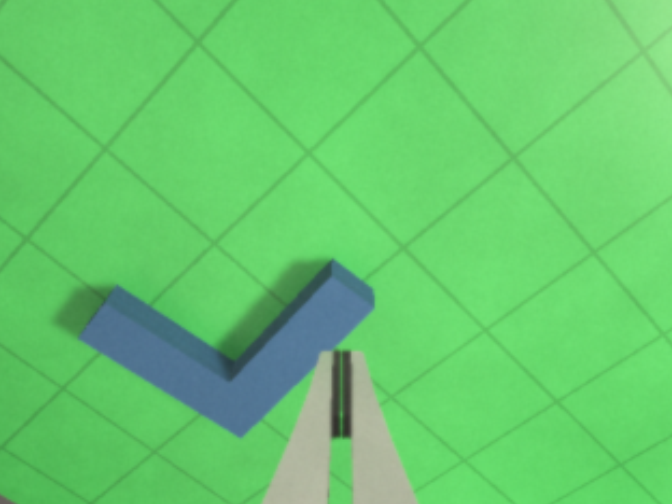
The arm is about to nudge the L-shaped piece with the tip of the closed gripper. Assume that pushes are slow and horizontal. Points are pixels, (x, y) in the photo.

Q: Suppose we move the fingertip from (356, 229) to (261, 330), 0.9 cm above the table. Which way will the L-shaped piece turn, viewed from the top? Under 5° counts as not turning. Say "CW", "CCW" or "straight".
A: straight
